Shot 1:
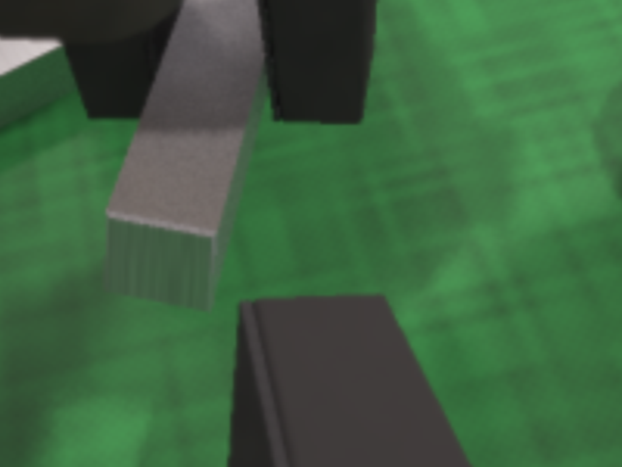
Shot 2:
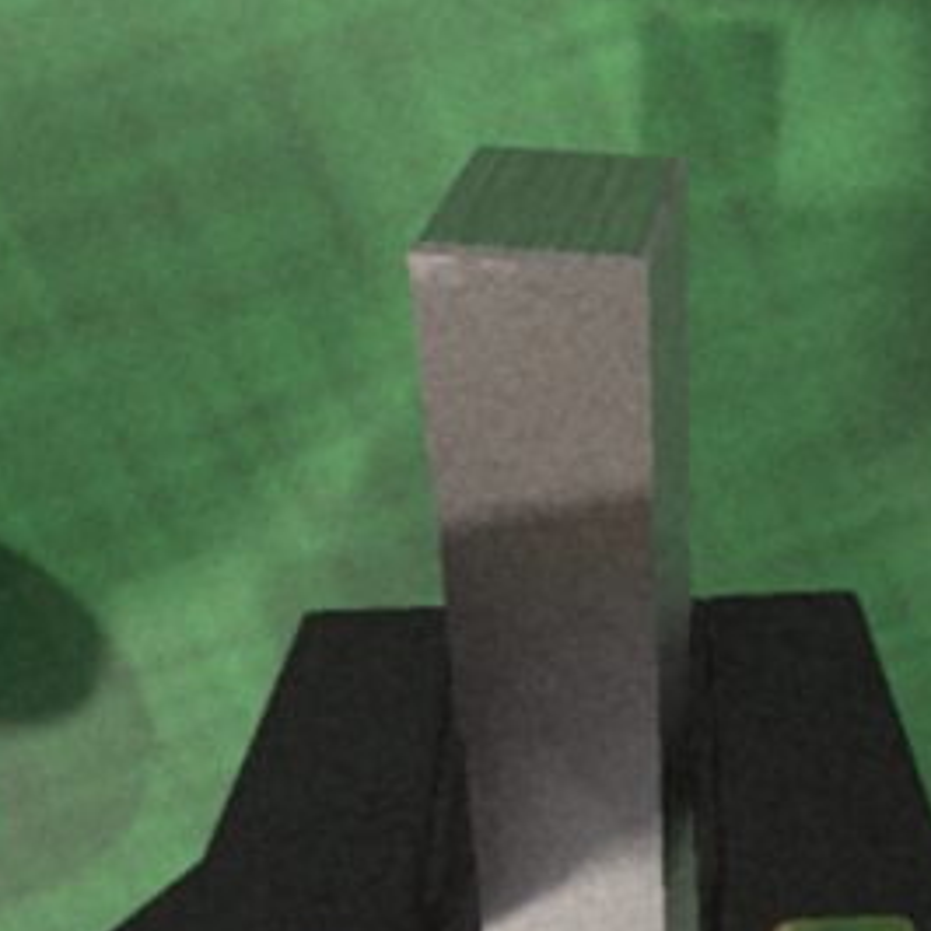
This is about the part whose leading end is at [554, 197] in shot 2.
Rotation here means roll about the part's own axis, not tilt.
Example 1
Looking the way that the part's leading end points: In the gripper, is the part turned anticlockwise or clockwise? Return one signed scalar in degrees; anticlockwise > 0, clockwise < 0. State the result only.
11

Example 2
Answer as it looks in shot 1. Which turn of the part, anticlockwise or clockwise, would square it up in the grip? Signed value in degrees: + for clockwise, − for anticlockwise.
-11

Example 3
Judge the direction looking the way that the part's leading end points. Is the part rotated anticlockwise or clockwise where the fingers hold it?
anticlockwise

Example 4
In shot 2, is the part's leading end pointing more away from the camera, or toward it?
toward
